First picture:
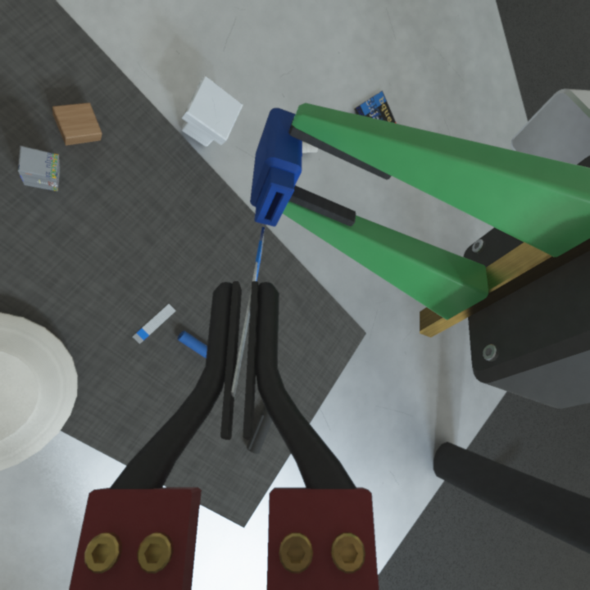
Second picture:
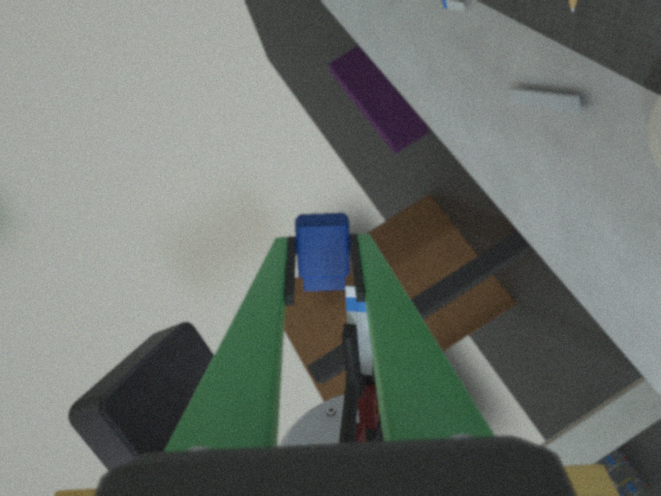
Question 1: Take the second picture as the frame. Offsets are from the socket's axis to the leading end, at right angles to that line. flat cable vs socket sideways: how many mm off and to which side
10.9 mm, right
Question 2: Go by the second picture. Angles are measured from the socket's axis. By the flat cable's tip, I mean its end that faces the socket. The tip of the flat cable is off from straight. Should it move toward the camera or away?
away
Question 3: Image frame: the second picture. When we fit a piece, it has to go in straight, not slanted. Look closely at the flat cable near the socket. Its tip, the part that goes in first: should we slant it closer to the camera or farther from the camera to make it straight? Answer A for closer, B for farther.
B
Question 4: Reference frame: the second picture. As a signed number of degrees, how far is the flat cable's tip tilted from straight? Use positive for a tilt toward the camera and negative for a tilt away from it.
+4°
